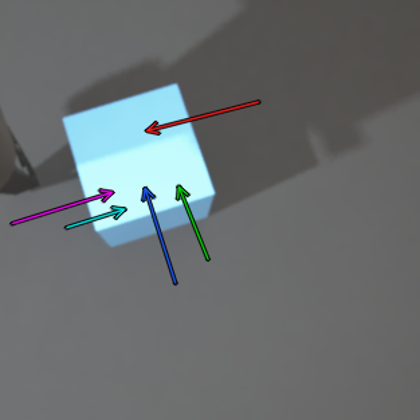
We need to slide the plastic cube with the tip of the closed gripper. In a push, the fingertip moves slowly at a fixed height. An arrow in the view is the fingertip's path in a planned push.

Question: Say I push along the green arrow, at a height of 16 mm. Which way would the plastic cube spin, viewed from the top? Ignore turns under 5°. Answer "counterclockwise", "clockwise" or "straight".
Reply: counterclockwise

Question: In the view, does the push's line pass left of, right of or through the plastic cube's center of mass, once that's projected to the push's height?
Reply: Right of it

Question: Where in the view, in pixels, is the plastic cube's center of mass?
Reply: [141, 171]
